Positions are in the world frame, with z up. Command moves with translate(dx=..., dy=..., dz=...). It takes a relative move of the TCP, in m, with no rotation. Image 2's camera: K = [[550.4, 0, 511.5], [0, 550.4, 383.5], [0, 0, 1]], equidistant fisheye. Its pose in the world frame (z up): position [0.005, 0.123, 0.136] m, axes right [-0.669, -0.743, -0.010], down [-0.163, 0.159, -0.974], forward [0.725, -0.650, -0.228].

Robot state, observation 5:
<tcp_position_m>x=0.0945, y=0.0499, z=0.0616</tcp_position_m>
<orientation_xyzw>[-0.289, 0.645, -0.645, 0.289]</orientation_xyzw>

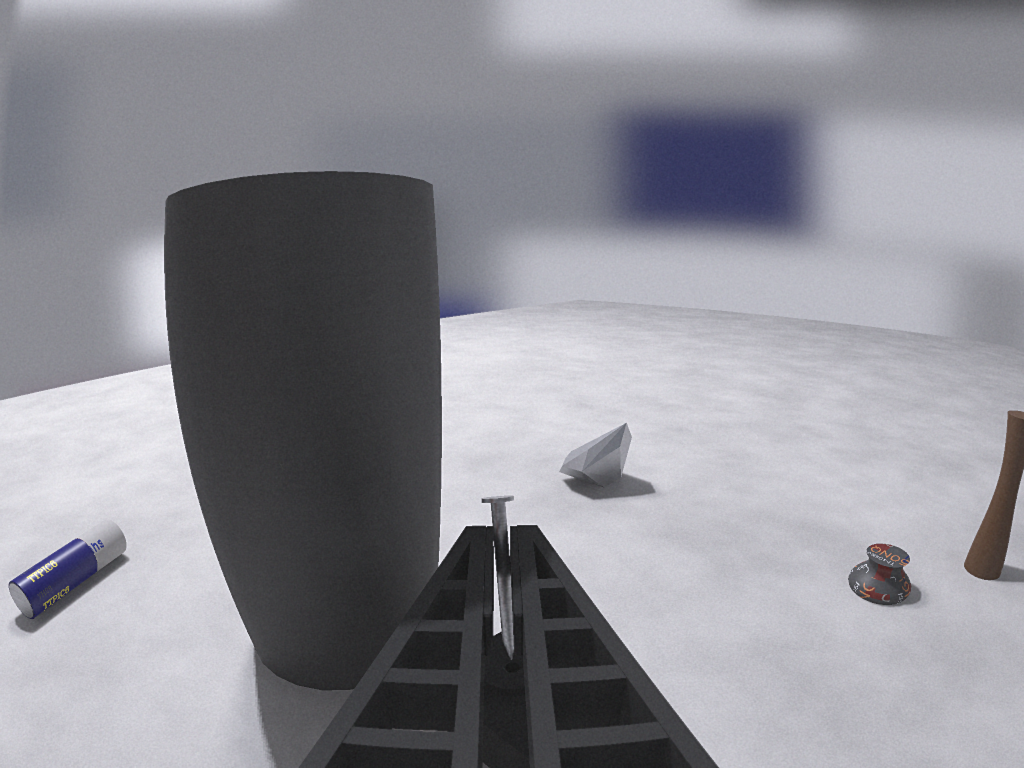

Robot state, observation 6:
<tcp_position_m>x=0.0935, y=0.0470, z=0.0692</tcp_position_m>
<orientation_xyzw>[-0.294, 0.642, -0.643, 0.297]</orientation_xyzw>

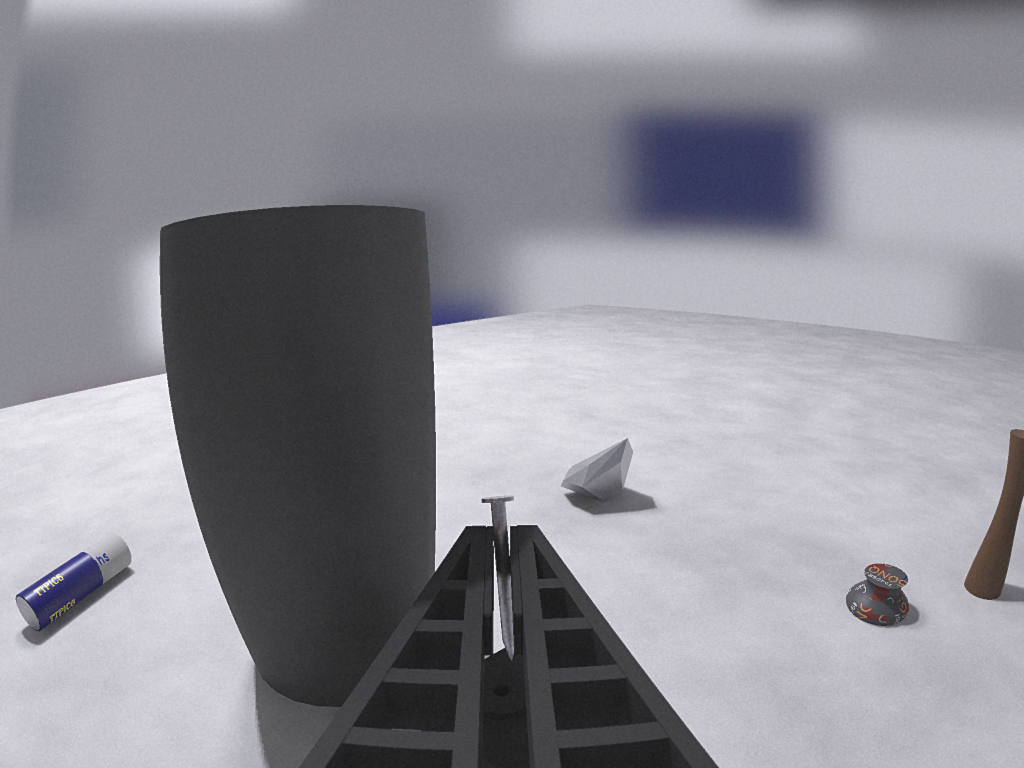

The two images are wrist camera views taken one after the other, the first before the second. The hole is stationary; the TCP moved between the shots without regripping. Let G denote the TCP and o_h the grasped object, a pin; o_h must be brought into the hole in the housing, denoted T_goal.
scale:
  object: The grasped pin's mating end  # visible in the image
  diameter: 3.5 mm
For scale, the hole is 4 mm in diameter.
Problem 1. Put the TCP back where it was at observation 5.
translate(dx=0.0010, dy=0.0029, dz=-0.0076)
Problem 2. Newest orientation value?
[-0.294, 0.642, -0.643, 0.297]
